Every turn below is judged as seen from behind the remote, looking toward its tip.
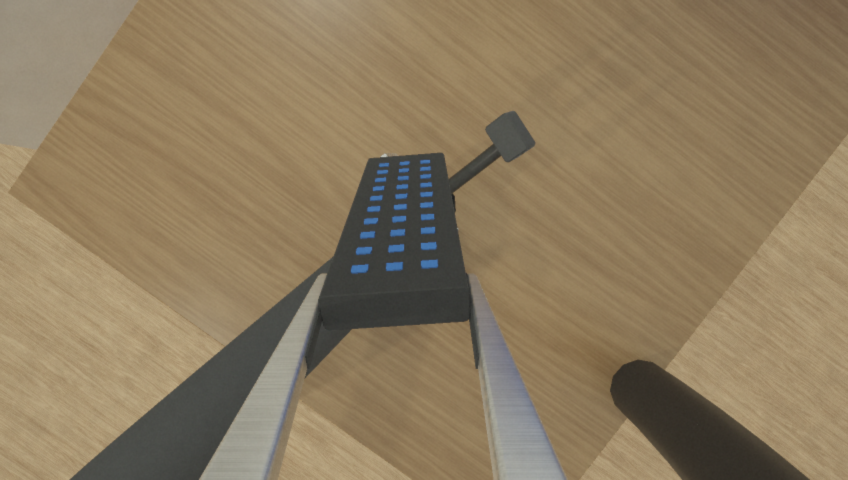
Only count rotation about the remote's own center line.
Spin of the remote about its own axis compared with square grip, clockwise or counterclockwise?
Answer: Counterclockwise
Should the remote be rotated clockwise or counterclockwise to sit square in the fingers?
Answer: Clockwise
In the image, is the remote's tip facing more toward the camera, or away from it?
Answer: Away
